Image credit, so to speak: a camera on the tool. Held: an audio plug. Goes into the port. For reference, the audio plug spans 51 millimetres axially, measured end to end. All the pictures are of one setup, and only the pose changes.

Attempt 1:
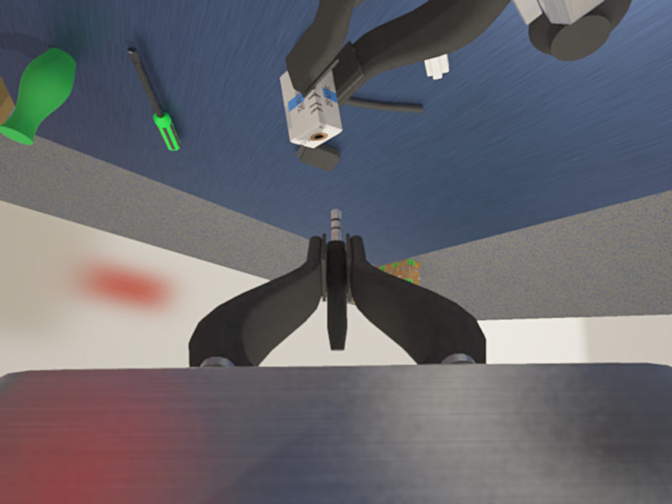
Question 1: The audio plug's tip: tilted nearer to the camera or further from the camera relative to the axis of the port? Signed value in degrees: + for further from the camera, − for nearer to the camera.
19
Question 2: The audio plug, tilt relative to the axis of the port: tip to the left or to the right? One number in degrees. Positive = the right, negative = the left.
8
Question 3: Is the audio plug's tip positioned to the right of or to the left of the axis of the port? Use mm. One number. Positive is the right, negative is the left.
1.6
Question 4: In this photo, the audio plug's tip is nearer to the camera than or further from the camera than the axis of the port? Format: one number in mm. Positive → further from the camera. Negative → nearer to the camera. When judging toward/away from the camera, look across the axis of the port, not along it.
0.2
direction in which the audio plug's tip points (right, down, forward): [-0.01, -0.92, 0.40]

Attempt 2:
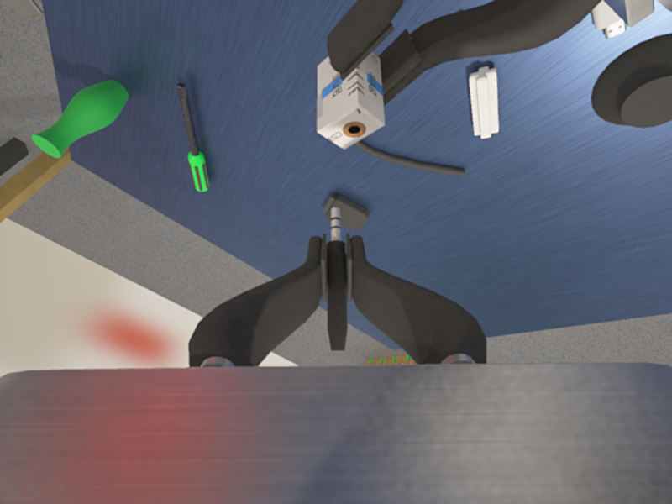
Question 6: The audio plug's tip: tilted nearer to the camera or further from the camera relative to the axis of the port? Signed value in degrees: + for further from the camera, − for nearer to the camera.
0
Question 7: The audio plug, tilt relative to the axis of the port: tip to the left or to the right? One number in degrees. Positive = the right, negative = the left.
0
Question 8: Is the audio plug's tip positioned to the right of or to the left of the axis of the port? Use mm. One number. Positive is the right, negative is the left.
-7.0
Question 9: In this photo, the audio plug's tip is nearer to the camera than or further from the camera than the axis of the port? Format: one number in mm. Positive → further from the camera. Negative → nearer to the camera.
29.1
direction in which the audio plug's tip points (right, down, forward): [-0.02, -0.94, 0.33]

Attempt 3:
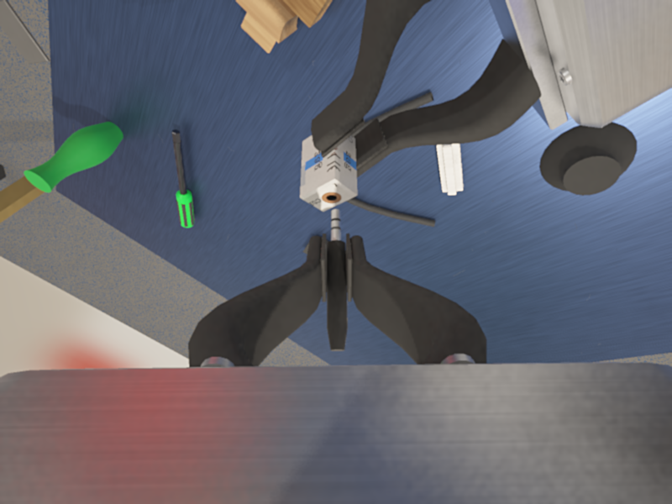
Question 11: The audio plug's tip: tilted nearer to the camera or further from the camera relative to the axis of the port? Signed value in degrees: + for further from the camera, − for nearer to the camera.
-2
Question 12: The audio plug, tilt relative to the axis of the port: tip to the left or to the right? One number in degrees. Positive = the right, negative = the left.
0
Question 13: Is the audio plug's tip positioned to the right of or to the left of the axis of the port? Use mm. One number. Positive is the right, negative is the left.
1.5
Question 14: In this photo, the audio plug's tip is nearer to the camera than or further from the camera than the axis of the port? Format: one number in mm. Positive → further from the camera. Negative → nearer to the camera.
8.1
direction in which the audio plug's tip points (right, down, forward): [-0.01, -0.92, 0.40]
